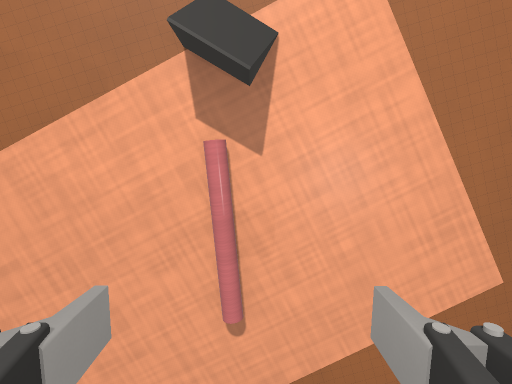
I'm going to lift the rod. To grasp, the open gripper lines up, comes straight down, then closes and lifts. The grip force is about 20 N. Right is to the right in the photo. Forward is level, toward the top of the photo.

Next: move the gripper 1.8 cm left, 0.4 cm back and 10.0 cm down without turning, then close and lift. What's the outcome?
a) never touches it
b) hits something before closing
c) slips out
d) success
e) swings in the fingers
c

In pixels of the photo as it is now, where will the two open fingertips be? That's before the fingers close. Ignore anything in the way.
(152, 243) and (292, 244)

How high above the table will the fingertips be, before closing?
1.4 cm

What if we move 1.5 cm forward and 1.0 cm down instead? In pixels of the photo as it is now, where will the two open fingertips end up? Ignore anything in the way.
(118, 266) and (364, 266)

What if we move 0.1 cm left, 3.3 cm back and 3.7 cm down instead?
(145, 330) and (337, 330)

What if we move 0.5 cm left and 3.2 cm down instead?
(131, 277) and (337, 278)

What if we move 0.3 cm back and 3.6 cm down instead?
(144, 279) and (343, 280)
